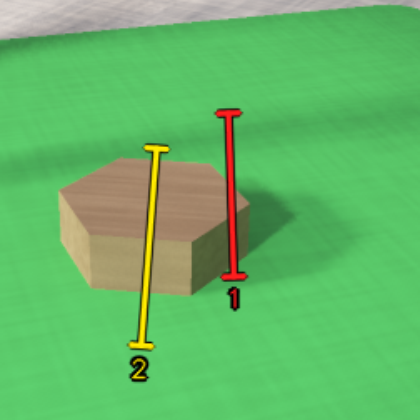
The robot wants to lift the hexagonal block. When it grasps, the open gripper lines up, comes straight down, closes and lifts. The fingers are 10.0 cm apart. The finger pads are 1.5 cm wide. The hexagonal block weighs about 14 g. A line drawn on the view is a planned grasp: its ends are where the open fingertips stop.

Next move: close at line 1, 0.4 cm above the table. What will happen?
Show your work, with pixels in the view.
Open fingertips: (234, 276) and (228, 113)
Way in: clear.
The fingers overlap it by 1.1 cm from their tips.
They only catch its edge, so the first finger pushes it aside.
Answer: A finger catches its edge, and pushes it aside.
